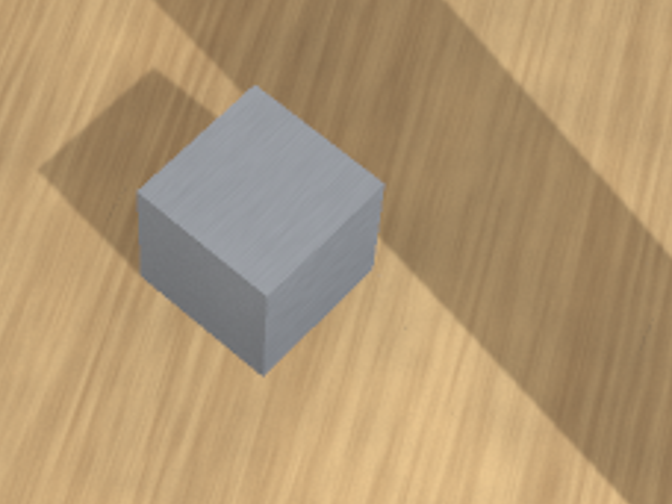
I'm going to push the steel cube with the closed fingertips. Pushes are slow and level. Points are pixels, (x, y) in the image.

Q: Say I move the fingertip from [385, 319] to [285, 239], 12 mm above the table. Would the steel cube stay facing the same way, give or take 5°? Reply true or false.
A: false
